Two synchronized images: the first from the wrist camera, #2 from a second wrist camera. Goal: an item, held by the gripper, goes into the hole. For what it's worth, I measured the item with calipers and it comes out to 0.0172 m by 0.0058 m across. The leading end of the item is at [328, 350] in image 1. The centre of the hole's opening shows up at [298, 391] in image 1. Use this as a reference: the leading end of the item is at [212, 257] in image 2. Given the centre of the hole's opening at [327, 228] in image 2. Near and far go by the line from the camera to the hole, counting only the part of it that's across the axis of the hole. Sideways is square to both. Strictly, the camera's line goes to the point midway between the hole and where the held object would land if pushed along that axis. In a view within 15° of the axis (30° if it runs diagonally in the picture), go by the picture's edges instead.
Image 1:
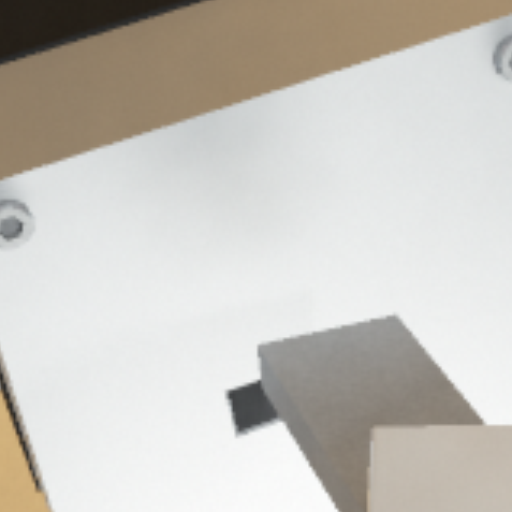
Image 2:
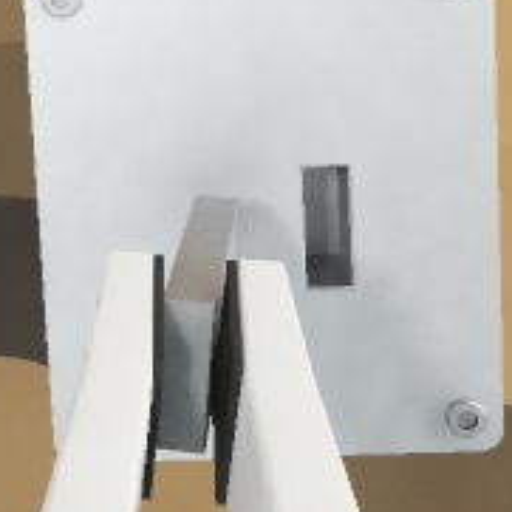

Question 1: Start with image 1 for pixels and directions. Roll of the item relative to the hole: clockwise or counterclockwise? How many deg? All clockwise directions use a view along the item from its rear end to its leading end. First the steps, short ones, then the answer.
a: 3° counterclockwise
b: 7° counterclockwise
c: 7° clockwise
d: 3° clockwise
Across its leading end, its midline runs from [259, 365] to [397, 335]
Matched to the hole, that would run from [260, 373] to [396, 327]
So it's rolled about 7° clockwise
Answer: c
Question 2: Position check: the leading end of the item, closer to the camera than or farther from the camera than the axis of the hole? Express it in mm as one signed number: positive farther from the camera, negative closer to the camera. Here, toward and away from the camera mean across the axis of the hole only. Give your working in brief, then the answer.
Image 1: leading end at [328, 350], hole at [298, 391]
Image 2: leading end at [212, 257], hole at [327, 228]
Let g be the gap along the axis, d the offset away from image 1's camera, and s the offset to the right in image 1
s ≈ 5.9 mm
In image 1 it looks -2.2 mm out along the axis: 0.58 g + 0.81 d - 0.02 s = -2.2
In image 2 it looks -16.0 mm across the axis (right is positive): 1.0 d = -16.0
Solving: g = 18.8 mm, d = -16.0 mm
Answer: -16.0
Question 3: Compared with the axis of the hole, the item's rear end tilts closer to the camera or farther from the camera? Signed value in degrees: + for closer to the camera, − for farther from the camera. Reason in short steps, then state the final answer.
If it were straight, the item would be seen about 35° from end-on
It's seen about 31° from end-on
Its rear end leans 35 - 31 = 4° closer to the camera, so its leading end points farther from the camera
Answer: 4
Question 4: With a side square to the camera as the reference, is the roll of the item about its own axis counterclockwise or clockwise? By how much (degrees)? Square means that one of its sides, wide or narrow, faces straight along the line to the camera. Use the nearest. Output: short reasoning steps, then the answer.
Across its leading end, its midline runs from [259, 365] to [397, 335]
Square to the camera, that would run from [269, 392] to [388, 308]
So it's rolled about 26° clockwise
Answer: Clockwise, 26°
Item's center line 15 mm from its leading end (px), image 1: [368, 406]
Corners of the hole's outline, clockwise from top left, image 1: [228, 393], [357, 347], [366, 388], [238, 434]
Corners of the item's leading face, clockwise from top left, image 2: [195, 194], [238, 198], [228, 319], [186, 315]
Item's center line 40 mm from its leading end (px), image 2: [190, 349]
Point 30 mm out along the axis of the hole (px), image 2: [346, 281]
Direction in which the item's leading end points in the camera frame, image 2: [0.18, -0.19, 0.97]
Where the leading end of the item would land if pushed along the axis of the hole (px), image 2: [210, 226]
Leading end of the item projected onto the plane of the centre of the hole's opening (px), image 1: [280, 279]
